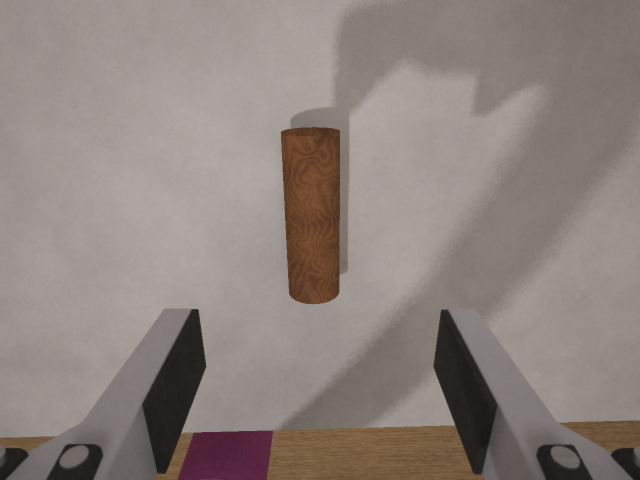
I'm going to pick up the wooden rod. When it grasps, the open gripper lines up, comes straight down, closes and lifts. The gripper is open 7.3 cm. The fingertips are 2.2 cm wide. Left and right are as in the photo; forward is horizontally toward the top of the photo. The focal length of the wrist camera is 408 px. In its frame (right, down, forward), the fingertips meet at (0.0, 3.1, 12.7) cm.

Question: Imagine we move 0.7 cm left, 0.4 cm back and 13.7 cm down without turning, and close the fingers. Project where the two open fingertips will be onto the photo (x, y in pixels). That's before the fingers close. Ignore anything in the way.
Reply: (250, 209) and (367, 209)

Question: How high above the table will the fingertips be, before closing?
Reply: 3.6 cm

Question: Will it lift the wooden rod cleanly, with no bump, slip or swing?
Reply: No.

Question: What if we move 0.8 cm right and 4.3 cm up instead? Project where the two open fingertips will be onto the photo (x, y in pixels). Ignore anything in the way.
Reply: (186, 459) and (524, 459)

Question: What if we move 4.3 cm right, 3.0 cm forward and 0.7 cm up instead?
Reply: (345, 260) and (617, 260)
